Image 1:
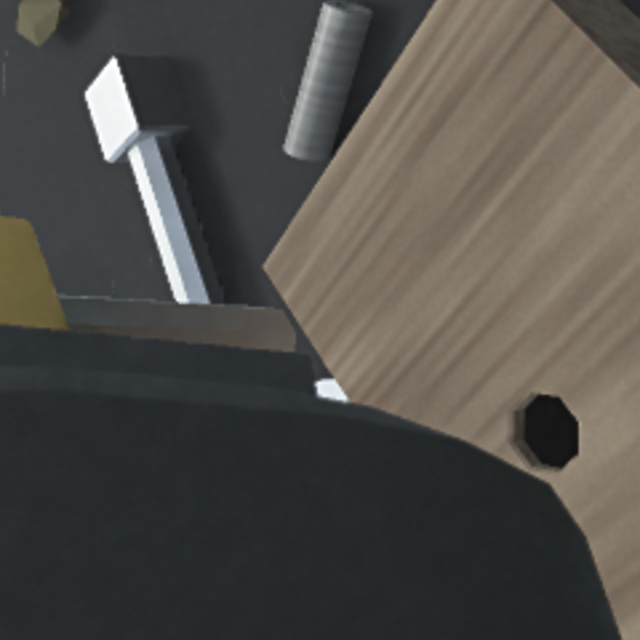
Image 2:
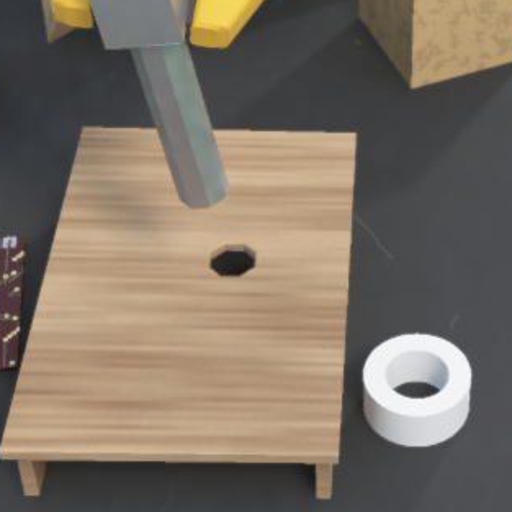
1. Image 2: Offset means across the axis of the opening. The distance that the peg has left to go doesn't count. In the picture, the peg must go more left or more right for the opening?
More right

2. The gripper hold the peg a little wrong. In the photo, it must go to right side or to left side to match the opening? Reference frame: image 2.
Right side

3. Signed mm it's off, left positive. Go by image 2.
5 mm

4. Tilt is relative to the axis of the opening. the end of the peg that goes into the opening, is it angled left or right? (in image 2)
right

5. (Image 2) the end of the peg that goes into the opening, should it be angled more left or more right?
left

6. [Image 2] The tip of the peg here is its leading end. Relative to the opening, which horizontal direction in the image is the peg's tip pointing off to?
Right

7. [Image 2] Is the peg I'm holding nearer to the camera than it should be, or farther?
It's nearer than it should be.

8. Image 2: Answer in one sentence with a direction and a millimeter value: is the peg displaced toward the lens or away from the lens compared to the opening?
It is displaced 18 mm toward the lens.
